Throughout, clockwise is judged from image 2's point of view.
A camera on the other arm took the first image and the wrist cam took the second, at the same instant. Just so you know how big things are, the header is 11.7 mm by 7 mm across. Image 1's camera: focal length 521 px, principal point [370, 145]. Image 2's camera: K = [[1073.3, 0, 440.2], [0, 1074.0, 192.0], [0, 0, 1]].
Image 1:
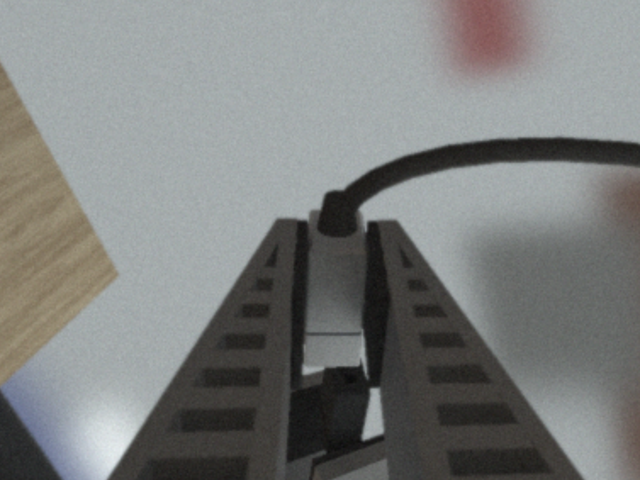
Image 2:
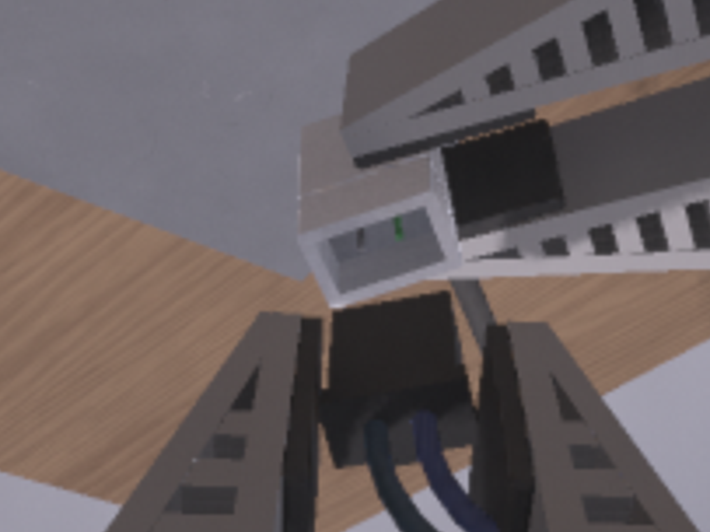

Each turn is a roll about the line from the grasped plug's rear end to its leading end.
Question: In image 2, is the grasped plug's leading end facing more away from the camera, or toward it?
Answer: Away
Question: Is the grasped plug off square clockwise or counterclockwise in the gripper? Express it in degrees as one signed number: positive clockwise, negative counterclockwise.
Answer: -15
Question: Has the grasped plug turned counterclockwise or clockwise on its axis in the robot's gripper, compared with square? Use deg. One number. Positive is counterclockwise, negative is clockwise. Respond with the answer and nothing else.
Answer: 15
